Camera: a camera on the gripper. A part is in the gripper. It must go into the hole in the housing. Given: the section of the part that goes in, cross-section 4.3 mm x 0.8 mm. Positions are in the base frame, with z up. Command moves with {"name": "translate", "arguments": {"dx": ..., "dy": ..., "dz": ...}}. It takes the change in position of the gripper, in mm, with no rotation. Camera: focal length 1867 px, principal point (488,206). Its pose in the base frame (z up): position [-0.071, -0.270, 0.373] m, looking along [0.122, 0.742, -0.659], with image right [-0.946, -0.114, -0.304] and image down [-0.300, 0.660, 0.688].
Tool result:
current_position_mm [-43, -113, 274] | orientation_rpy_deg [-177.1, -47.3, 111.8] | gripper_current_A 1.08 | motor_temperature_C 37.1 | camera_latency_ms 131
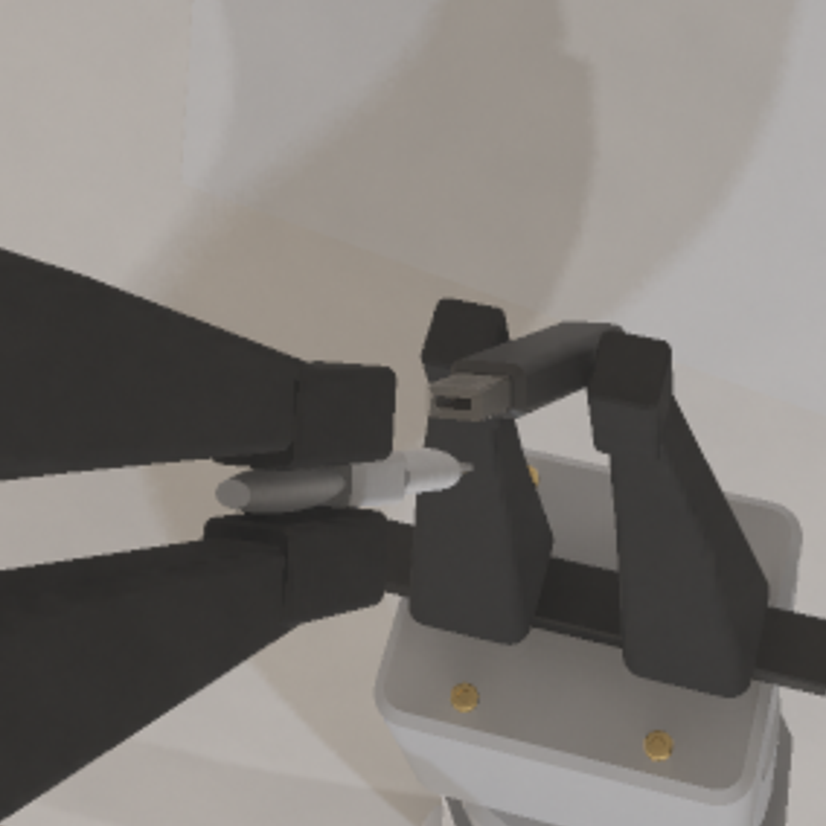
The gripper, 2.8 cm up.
{"name": "translate", "arguments": {"dx": 0, "dy": 0, "dz": 28}}
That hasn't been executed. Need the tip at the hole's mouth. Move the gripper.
{"name": "translate", "arguments": {"dx": 4, "dy": 3, "dz": -10}}
